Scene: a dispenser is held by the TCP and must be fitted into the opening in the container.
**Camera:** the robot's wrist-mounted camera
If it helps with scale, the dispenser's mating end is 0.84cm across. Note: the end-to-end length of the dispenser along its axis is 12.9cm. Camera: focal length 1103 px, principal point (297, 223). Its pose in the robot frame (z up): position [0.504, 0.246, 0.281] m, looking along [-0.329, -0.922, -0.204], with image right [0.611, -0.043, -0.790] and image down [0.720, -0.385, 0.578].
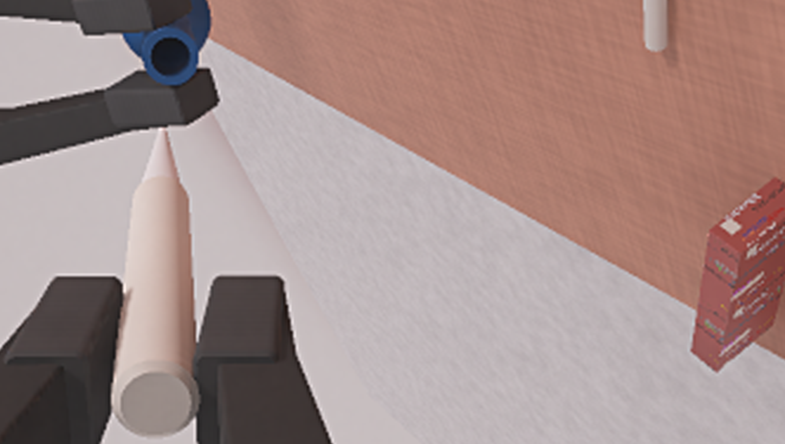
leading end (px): (162, 130)
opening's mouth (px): (170, 57)
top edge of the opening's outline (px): (169, 37)
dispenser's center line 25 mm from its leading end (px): (162, 160)
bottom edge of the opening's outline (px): (171, 76)
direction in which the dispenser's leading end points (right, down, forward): [-0.11, -0.32, 0.94]
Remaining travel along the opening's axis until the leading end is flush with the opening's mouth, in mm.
Unclear when looking along the axis: probably 0 to 18 mm. A side view would help.
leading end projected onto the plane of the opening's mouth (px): (162, 126)
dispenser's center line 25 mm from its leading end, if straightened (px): (164, 156)
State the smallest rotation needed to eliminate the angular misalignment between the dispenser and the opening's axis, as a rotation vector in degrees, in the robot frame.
[-2, 1, 1]
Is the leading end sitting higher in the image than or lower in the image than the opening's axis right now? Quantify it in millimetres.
15.7 mm lower
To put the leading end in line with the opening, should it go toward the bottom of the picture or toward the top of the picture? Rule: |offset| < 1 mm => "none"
up
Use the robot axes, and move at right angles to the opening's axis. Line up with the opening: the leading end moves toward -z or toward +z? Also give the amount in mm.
9.7 mm -z
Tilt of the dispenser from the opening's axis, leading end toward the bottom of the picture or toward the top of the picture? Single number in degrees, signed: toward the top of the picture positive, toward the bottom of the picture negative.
2
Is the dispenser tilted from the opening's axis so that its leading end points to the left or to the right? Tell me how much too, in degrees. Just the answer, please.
1° right
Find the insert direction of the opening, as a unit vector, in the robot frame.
[-0.60, -0.76, -0.26]
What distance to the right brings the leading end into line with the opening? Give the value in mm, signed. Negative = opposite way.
2.3
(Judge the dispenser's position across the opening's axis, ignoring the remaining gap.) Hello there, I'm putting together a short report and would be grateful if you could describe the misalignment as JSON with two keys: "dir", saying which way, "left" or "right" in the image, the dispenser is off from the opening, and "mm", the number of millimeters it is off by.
{"dir": "left", "mm": 2.3}
